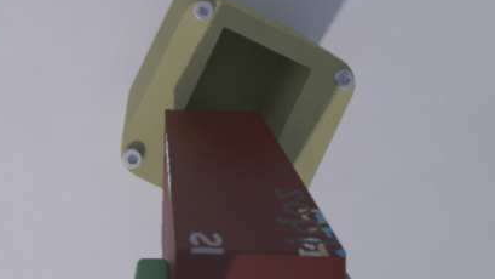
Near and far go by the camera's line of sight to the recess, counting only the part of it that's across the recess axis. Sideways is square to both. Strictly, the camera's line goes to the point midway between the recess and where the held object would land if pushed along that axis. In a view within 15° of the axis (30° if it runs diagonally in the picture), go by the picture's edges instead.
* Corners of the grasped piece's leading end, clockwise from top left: [166, 110], [258, 112], [255, 236], [162, 234]
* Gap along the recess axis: 4 mm
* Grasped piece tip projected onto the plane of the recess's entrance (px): [209, 168]
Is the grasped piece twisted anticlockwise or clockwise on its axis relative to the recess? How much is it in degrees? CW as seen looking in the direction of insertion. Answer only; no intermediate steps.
24.4° anticlockwise
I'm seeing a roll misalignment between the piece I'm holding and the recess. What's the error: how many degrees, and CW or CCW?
24.4° CCW
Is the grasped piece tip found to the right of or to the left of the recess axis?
Left
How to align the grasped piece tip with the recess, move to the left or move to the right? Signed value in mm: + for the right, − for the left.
17
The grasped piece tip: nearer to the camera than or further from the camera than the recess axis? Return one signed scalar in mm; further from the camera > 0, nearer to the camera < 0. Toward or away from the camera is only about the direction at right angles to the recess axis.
16
